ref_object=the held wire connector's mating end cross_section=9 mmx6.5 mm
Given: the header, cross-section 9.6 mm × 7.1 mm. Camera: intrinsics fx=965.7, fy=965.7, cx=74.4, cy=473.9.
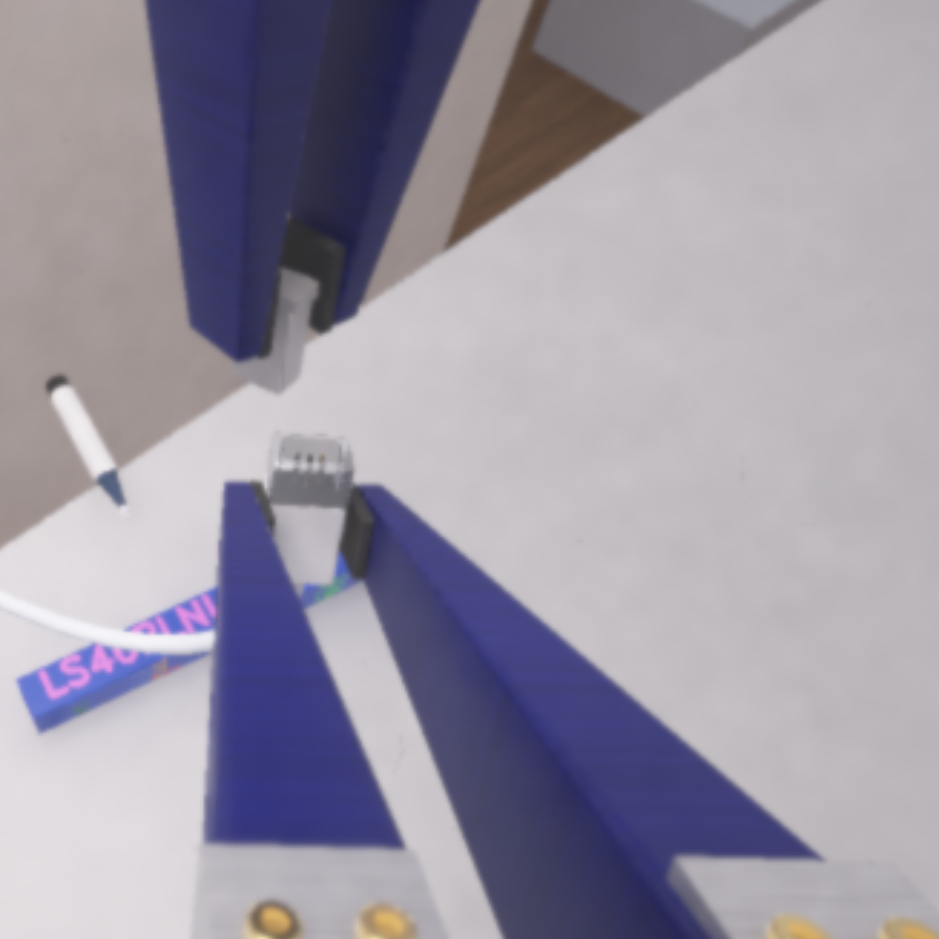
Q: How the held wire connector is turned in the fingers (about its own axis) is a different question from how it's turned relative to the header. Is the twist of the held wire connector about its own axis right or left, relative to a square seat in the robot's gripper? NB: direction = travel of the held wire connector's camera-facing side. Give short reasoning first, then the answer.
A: Across its tip, its midline runs from x=240, y=366 to x=290, y=387
Square in the fingers, that would run from x=247, y=362 to x=284, y=390
So it's rolled about 19° right
=> right

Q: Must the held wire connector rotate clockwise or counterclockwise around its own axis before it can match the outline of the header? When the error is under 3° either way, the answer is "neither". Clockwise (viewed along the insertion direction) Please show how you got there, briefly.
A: Across its tip, its midline runs from x=240, y=366 to x=290, y=387
Matched to the header, that would run from x=236, y=375 to x=294, y=377
So it's rolled about 33° clockwise
=> counterclockwise

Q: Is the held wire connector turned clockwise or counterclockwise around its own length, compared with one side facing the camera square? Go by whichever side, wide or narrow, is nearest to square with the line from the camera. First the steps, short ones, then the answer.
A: Across its tip, its midline runs from x=240, y=366 to x=290, y=387
Square to the camera, that would run from x=236, y=373 to x=294, y=379
So it's rolled about 28° clockwise
=> clockwise

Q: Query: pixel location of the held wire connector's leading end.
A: x=265, y=376

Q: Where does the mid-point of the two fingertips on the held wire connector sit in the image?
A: x=272, y=329

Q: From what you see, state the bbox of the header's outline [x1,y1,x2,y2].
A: [280, 436, 344, 463]

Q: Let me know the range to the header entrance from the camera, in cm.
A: 16.1 cm

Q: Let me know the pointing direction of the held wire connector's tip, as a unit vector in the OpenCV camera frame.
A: [0.03, 0.75, 0.66]

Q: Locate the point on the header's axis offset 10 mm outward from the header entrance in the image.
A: x=320, y=396

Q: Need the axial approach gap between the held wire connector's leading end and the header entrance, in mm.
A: 13.1 mm

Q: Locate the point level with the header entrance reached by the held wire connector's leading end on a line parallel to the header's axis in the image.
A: x=256, y=447

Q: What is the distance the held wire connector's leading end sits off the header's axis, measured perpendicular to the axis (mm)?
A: 8.9 mm
